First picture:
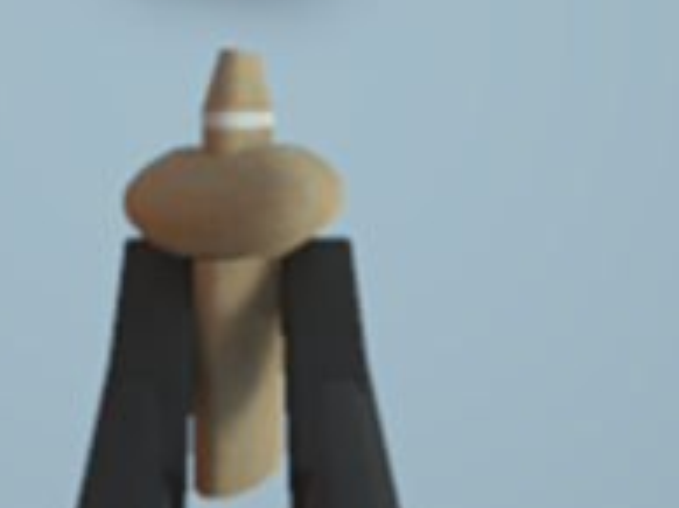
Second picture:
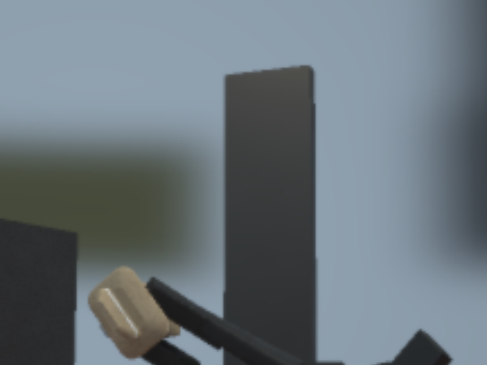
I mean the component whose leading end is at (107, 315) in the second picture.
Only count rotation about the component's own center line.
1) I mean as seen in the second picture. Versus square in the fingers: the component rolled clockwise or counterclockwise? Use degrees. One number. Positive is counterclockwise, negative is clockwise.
-14
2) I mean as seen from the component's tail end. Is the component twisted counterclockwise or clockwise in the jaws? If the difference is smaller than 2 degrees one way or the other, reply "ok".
counterclockwise
